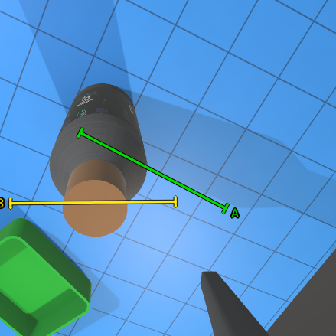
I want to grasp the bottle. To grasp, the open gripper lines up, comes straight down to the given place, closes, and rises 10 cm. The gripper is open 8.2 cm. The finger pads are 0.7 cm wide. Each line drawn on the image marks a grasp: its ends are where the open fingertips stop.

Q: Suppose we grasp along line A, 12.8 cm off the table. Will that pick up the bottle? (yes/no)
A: no
